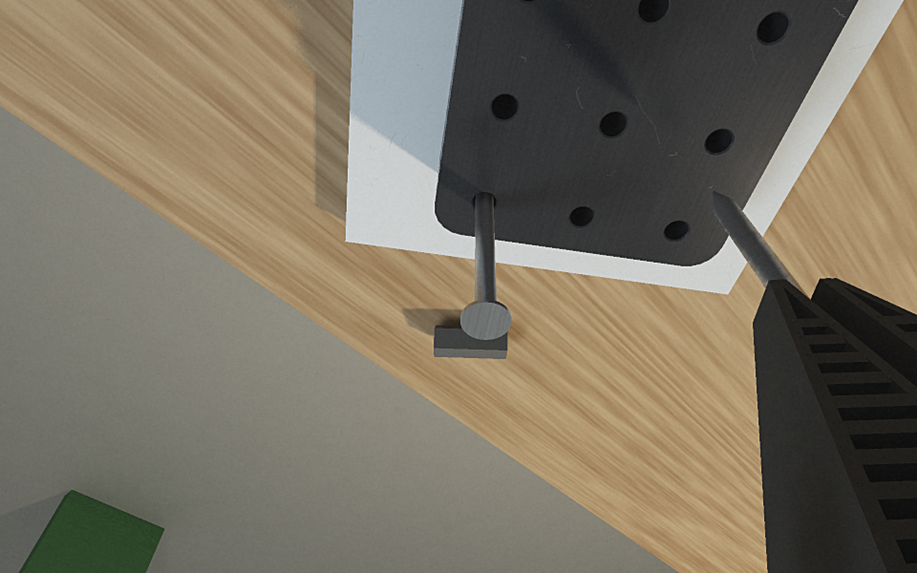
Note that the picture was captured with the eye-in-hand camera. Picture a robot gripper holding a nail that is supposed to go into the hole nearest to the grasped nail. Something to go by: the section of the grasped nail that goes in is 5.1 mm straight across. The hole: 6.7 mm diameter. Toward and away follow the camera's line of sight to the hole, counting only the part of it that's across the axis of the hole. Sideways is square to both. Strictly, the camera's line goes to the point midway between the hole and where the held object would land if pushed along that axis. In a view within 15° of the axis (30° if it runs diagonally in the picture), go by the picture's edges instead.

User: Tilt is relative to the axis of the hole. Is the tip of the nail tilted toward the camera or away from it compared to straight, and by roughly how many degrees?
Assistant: Away from the camera, 3°
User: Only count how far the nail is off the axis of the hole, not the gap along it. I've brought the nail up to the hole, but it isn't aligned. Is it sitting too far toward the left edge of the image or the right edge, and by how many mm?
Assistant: The left edge, 7 mm
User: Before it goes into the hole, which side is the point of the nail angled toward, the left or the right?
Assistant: It's angled toward the left.
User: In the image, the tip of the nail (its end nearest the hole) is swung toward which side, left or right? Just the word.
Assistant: left
